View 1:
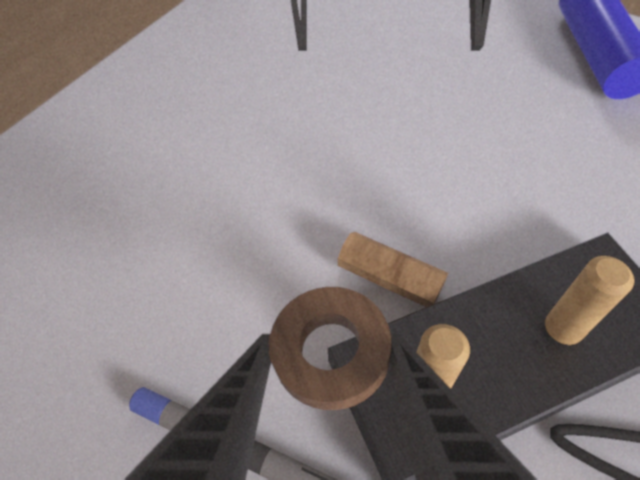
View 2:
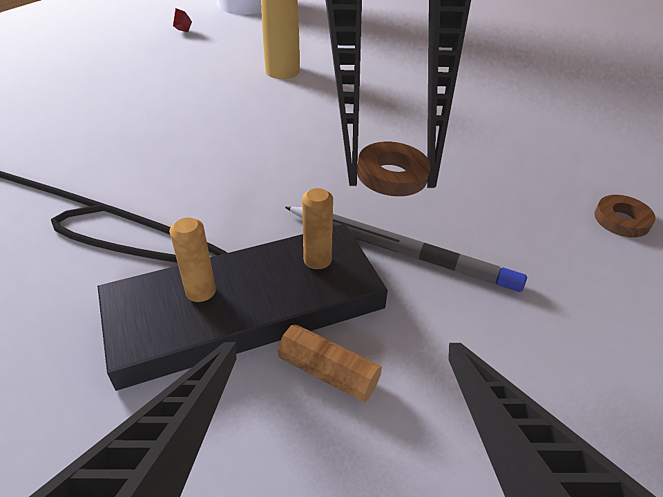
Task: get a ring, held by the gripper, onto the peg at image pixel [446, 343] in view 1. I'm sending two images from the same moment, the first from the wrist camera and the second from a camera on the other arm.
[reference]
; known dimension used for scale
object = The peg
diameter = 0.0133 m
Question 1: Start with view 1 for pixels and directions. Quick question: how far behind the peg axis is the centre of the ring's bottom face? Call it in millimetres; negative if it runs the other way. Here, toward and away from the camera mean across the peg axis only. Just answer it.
-13.2
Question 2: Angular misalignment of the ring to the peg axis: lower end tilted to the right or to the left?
right
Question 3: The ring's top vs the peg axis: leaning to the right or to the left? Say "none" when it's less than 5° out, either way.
none
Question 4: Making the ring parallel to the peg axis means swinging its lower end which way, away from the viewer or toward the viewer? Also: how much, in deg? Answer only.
1° toward
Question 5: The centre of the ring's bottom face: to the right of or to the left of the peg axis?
left
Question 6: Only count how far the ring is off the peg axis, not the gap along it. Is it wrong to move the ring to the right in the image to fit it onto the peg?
No
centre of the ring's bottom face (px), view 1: [331, 351]
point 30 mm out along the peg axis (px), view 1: [469, 291]
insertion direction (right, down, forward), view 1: [0.03, 0.55, 0.83]
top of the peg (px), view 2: [317, 194]
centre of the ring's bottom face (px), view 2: [391, 174]
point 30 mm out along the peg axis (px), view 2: [317, 132]
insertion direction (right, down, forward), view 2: [-0.02, 0.73, 0.69]
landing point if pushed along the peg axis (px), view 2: [390, 189]
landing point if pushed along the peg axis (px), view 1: [331, 362]
